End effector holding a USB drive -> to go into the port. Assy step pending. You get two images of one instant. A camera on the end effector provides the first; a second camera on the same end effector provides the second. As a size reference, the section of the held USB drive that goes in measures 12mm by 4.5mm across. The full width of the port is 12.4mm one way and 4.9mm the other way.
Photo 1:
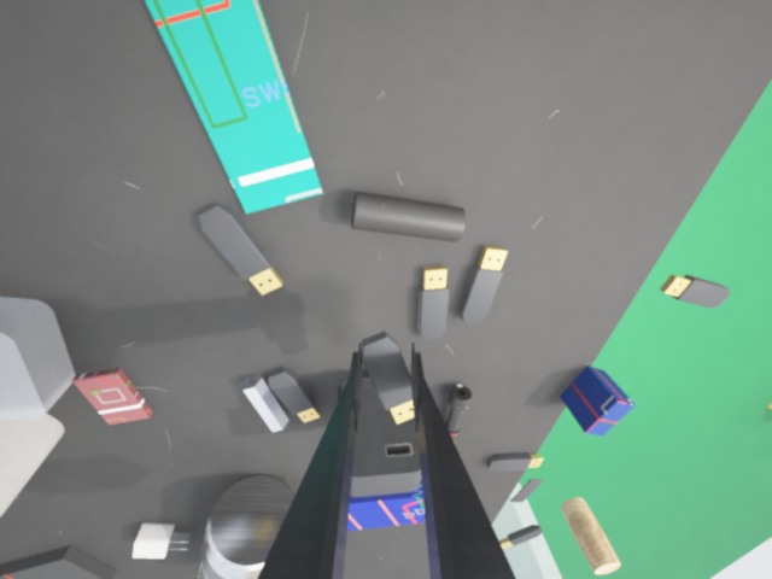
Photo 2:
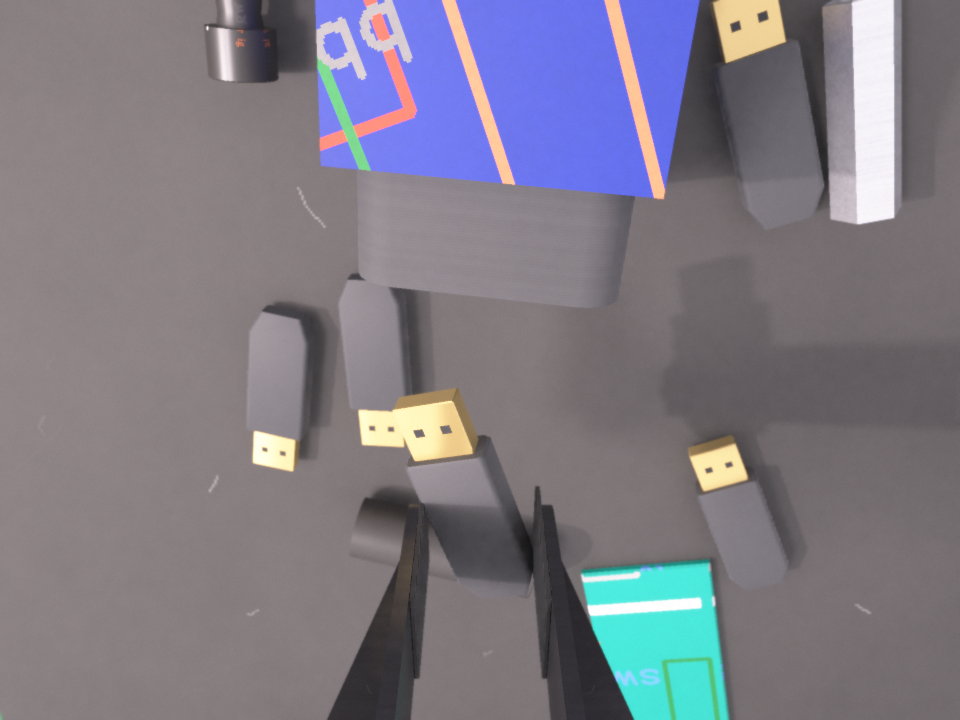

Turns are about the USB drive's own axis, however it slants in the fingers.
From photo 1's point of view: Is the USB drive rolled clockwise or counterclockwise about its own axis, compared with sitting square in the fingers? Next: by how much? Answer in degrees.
counterclockwise, 12°

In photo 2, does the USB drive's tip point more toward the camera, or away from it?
toward
